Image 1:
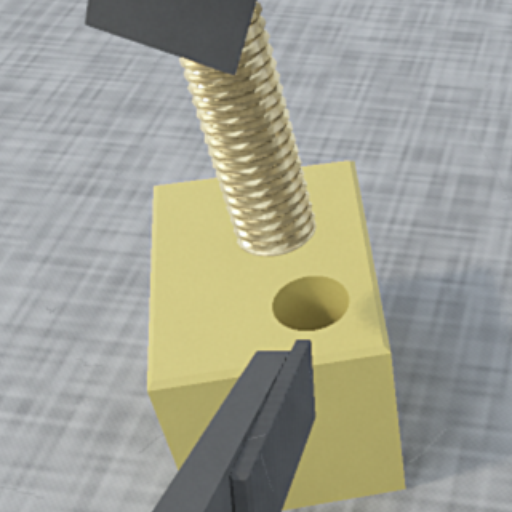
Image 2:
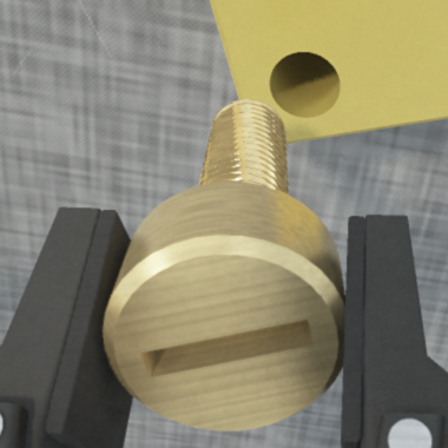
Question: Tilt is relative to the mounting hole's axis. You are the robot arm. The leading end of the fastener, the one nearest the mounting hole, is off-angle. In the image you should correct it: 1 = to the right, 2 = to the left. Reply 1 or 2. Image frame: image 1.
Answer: 2
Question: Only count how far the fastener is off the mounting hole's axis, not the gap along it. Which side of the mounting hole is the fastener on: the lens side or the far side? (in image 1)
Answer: the lens side
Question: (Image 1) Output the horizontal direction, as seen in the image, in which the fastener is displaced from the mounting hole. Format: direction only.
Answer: left
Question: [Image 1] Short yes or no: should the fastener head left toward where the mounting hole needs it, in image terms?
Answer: No
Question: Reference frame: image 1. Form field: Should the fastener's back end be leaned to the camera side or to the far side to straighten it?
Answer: The back end should be leaned 7.5° to the camera side.
